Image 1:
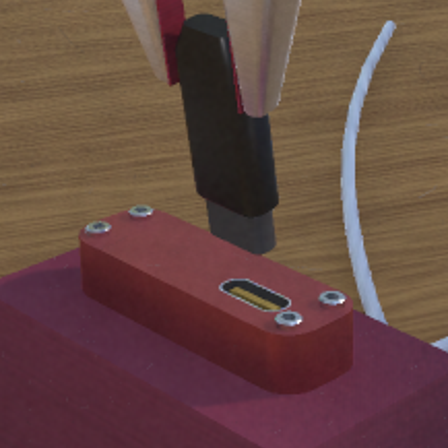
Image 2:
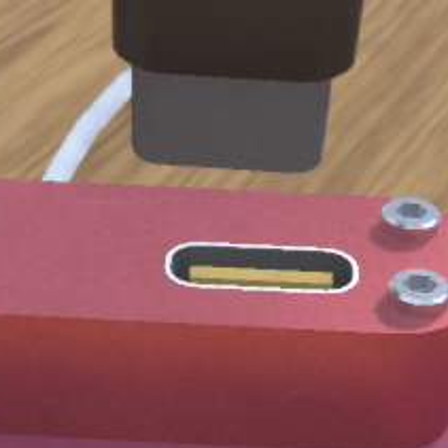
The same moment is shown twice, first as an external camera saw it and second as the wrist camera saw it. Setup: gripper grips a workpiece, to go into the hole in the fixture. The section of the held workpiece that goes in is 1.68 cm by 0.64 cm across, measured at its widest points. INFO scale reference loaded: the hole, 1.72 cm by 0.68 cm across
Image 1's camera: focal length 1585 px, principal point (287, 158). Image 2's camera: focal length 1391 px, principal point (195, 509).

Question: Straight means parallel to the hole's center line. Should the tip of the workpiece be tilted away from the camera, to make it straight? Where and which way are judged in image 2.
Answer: No

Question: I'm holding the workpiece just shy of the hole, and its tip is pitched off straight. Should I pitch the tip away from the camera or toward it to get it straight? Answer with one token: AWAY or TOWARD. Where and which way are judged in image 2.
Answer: TOWARD

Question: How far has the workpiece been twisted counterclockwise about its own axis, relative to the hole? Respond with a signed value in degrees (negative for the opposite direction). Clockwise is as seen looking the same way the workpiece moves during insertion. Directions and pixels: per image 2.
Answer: 0

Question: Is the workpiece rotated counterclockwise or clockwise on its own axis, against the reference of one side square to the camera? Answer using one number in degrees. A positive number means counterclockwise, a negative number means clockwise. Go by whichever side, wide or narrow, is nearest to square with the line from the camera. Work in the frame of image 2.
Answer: 0

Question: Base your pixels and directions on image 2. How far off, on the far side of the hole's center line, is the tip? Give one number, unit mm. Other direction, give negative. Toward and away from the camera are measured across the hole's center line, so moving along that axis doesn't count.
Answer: 0.2

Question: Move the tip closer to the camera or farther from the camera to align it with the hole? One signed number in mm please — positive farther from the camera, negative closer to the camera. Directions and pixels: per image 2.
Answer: -0.2
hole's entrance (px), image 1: (255, 295)
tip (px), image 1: (243, 238)
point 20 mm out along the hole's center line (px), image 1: (253, 209)
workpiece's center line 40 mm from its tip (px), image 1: (220, 70)
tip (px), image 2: (227, 148)
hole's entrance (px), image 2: (261, 267)
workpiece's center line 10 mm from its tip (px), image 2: (233, 48)
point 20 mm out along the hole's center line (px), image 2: (275, 65)
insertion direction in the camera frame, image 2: [-0.02, 0.74, 0.68]
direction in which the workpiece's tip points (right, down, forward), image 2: [-0.04, 0.62, 0.78]
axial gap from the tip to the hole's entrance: 12.1 mm
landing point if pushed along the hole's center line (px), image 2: (222, 264)
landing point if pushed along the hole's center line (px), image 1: (243, 289)

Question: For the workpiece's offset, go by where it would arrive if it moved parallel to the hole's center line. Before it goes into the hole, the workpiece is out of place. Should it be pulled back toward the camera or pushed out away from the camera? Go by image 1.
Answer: Pulled back

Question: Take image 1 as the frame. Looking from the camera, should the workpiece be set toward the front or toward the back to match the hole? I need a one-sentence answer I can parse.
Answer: It should be set toward the front.
